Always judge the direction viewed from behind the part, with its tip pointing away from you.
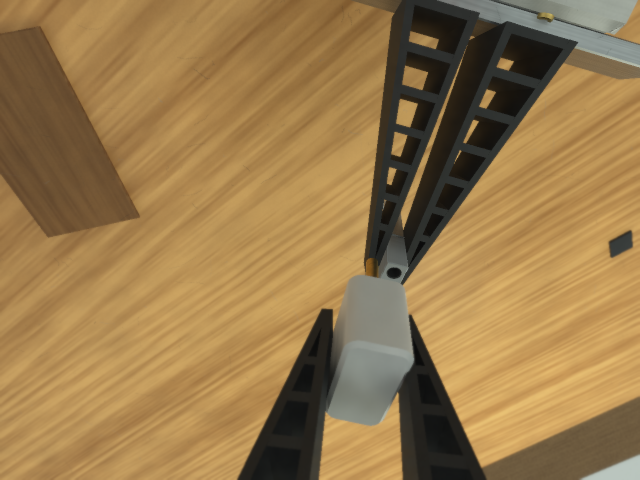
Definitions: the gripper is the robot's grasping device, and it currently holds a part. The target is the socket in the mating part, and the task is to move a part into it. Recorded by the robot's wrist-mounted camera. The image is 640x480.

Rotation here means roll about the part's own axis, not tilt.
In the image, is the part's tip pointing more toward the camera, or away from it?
away

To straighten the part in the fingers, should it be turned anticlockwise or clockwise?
anticlockwise
